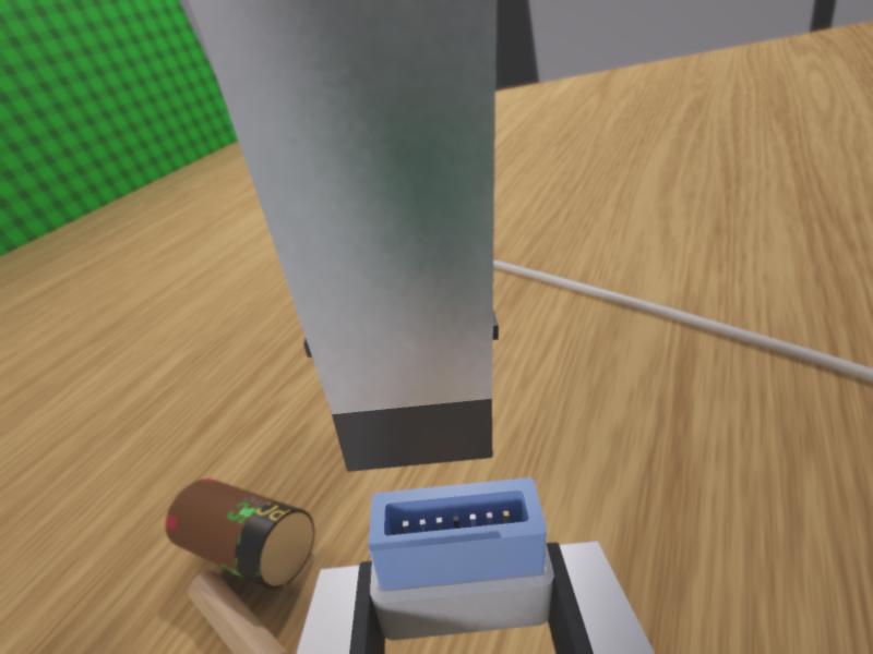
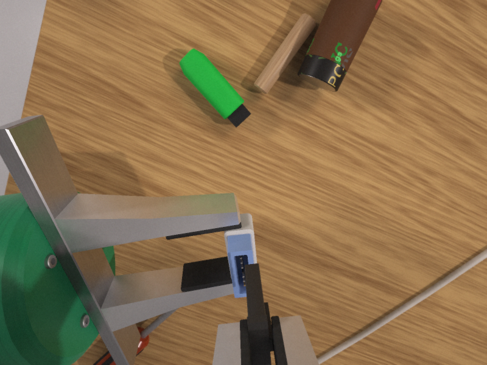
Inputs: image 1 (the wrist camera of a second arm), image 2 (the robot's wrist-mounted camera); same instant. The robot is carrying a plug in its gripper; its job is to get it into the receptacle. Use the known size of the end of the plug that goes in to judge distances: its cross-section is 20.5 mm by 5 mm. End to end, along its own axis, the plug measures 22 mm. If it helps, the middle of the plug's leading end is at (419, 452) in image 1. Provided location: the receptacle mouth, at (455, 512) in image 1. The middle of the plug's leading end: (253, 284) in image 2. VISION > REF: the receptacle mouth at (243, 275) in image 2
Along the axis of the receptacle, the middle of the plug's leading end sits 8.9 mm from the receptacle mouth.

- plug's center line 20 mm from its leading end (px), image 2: (259, 338)
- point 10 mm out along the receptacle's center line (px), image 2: (244, 296)
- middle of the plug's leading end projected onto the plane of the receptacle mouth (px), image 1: (425, 492)
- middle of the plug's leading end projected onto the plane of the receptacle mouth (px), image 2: (252, 266)
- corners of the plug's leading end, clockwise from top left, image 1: (350, 446), (488, 433), (493, 459), (346, 473)
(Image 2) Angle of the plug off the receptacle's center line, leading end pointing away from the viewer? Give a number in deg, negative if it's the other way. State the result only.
0
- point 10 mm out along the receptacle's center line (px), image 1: (450, 466)
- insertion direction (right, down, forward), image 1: [0.08, 0.83, 0.55]
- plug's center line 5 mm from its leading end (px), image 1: (416, 427)
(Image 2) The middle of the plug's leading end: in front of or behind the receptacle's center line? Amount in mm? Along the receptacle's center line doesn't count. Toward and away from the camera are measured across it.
in front, 4.4 mm
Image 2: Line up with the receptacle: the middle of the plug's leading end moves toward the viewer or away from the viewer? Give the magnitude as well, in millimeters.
away, 4.4 mm
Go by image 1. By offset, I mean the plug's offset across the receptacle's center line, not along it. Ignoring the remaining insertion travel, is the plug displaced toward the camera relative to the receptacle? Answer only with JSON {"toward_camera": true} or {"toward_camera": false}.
{"toward_camera": false}
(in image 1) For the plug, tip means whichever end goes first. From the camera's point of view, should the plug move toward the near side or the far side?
Toward the near side.
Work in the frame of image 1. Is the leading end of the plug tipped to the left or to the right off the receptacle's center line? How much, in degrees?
0°
